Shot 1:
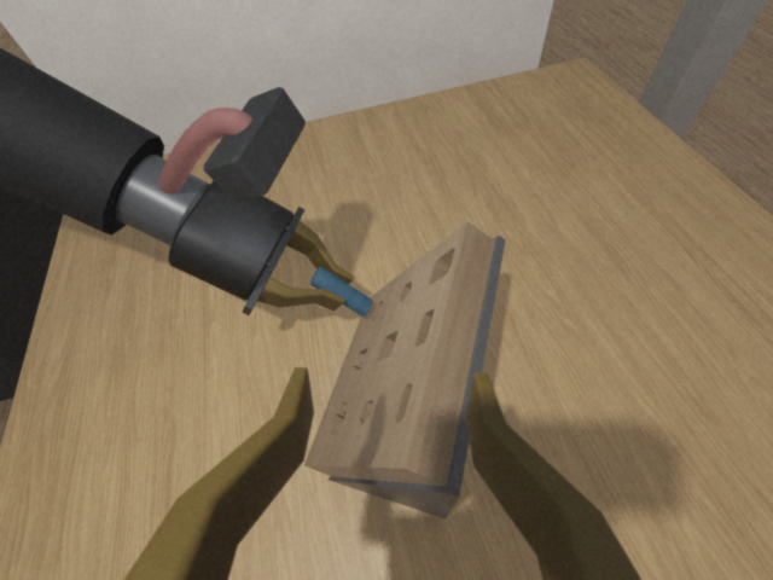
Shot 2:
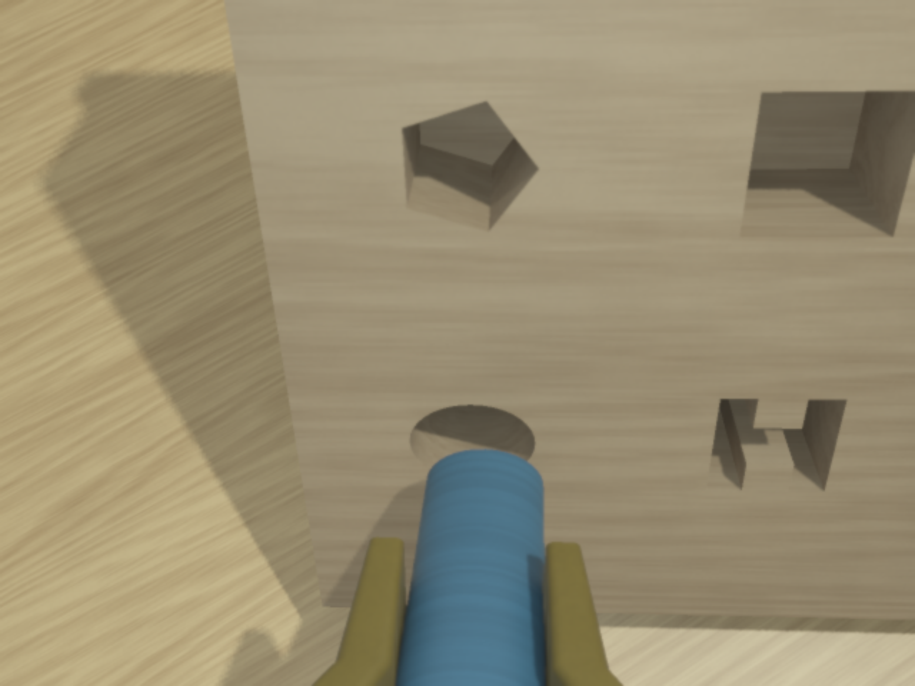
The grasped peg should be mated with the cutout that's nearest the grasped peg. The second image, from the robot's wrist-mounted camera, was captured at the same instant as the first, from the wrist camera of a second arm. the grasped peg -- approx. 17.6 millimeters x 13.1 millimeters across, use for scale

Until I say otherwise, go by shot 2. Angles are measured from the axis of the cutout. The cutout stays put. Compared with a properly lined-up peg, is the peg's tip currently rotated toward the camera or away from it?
The tip is rotated 5° away from the camera.
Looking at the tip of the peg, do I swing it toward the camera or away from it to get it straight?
Toward
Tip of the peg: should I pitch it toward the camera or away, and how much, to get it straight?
Toward, 5°
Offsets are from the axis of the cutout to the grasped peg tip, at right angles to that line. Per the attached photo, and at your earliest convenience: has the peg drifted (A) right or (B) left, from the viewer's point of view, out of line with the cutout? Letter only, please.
A
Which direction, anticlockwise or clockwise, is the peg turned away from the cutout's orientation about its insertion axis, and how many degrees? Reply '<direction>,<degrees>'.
clockwise,2
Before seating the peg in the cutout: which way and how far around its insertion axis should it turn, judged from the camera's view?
counterclockwise 2°
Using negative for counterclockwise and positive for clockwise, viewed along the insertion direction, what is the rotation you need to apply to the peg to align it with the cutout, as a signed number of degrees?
-2°
